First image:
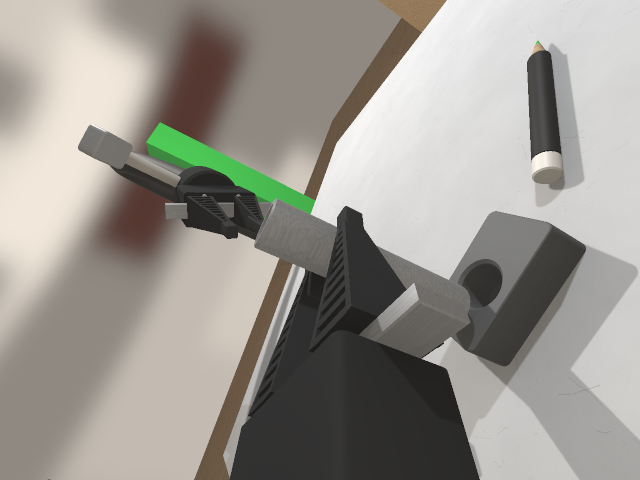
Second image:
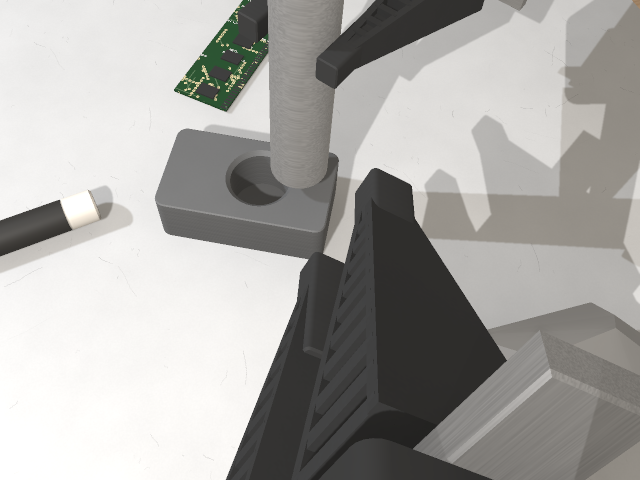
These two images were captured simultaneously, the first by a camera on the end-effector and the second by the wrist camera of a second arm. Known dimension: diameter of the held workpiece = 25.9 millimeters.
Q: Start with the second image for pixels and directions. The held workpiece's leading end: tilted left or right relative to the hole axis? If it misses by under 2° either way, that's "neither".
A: neither
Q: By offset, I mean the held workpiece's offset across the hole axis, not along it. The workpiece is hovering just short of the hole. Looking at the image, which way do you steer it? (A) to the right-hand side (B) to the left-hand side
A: B
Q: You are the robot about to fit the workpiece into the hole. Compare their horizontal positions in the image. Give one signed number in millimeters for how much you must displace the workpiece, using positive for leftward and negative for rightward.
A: +18.1 mm
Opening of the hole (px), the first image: (477, 284)
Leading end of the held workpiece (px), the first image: (451, 306)
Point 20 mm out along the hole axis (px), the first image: (451, 270)
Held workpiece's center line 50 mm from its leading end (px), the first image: (379, 273)
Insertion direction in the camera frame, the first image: [0.88, 0.41, 0.25]
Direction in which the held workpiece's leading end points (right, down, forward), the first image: [0.88, 0.40, 0.25]
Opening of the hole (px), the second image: (259, 177)
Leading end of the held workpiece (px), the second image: (299, 165)
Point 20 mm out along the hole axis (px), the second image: (258, 151)
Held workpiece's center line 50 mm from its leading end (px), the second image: (302, 89)
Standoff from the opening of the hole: 10.3 mm
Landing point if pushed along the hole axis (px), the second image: (298, 178)
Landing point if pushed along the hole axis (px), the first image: (465, 312)
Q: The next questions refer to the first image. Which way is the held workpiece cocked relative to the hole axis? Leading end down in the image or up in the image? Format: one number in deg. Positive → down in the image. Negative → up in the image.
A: -1
